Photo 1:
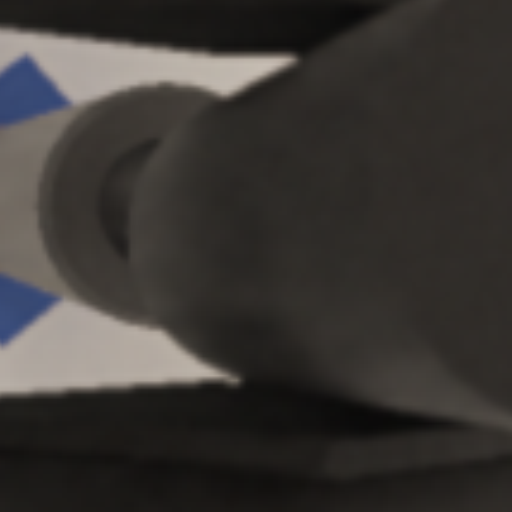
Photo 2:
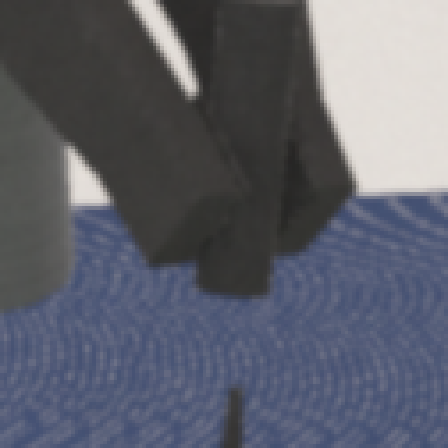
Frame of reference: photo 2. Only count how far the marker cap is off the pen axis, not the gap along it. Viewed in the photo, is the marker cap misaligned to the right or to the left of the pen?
Left
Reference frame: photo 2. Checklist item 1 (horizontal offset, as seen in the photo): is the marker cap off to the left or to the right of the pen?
Left
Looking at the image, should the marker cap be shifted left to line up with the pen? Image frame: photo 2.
No
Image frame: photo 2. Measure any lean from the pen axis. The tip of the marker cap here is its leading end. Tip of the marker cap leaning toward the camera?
Yes
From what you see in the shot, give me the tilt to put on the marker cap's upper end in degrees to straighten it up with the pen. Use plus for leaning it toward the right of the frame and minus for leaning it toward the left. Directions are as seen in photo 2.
-2°
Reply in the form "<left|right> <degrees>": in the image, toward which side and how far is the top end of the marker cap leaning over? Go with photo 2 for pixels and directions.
right 2
